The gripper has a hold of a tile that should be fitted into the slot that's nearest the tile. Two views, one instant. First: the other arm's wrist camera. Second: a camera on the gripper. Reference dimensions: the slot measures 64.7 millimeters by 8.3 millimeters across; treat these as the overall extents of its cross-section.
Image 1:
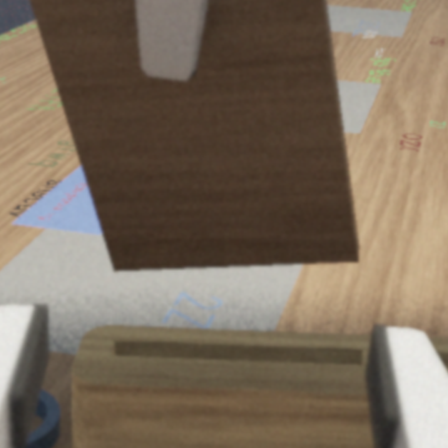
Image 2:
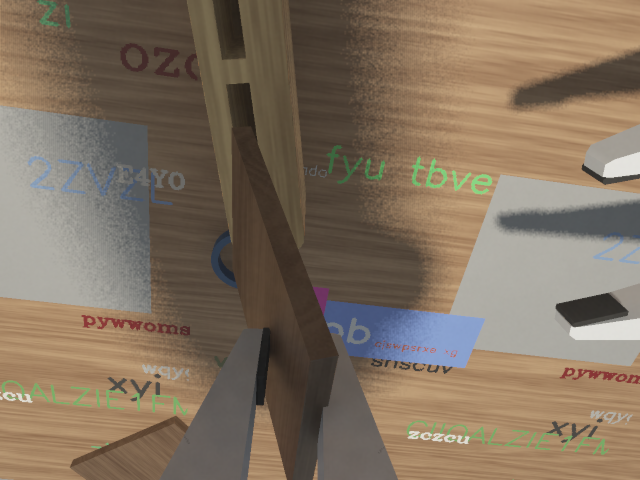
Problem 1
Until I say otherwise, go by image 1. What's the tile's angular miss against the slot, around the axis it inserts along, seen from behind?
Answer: 8.1 degrees clockwise
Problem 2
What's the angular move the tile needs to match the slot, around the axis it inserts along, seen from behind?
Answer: 8.1 degrees counterclockwise
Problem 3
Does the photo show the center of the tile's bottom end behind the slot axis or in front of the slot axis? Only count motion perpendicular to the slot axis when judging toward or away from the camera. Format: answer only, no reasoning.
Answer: Behind
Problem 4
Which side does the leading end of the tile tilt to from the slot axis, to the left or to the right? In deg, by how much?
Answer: 11.4 degrees right
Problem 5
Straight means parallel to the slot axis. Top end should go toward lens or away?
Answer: away
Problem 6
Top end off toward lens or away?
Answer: toward
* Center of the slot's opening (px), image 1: (238, 352)
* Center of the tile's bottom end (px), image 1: (235, 260)
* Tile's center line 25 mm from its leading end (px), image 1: (217, 180)
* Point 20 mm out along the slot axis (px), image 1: (241, 281)
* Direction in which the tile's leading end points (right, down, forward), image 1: [0.15, 0.82, 0.56]
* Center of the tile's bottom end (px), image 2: (240, 204)
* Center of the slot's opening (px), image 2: (250, 167)
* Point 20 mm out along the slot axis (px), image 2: (244, 192)
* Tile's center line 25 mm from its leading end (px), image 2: (255, 254)
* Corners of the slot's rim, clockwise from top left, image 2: (226, 84), (249, 83), (270, 237), (250, 238)
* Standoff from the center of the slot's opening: 25 mm
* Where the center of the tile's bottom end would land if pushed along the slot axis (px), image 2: (248, 171)
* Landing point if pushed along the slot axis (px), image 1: (231, 350)
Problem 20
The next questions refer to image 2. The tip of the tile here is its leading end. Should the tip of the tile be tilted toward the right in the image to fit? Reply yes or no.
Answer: yes
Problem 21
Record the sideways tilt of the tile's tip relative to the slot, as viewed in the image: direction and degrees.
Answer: Left, 18.9°
